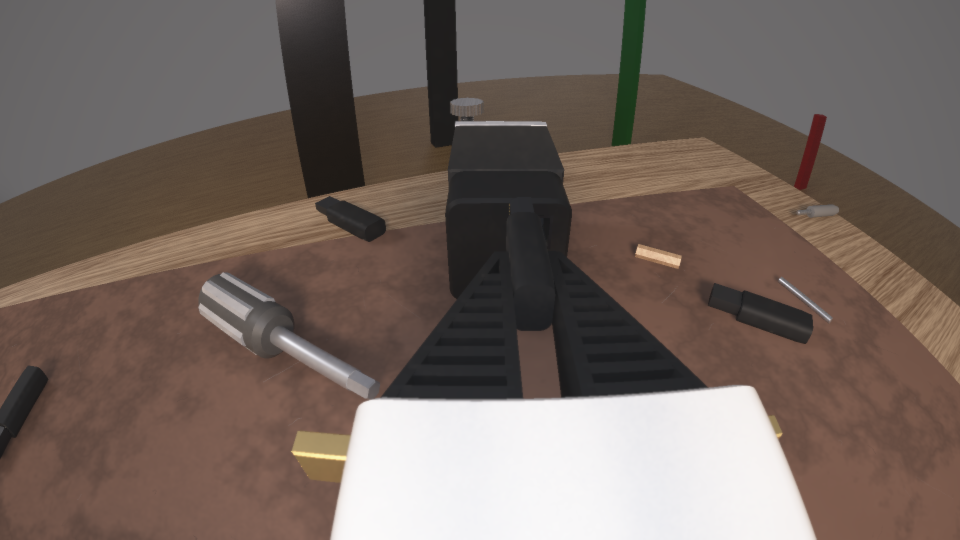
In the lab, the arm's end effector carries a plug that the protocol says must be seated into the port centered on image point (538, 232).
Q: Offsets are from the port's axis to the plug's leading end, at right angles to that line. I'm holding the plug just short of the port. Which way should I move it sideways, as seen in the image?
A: Right.
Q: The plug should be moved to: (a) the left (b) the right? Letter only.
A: b
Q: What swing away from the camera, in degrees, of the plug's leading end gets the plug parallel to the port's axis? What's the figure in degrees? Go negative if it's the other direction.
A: -2.3
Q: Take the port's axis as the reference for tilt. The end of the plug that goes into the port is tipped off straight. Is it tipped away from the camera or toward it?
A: away
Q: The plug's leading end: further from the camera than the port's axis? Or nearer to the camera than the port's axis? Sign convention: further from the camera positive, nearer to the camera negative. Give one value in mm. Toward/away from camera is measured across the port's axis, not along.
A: -11.5
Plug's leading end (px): [519, 211]
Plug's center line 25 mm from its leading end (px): [524, 245]
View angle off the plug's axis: 26.9 degrees
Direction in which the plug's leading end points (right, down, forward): [0.01, -0.56, 0.83]
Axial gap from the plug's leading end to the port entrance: 1.6 mm
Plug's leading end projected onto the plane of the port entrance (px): [519, 209]
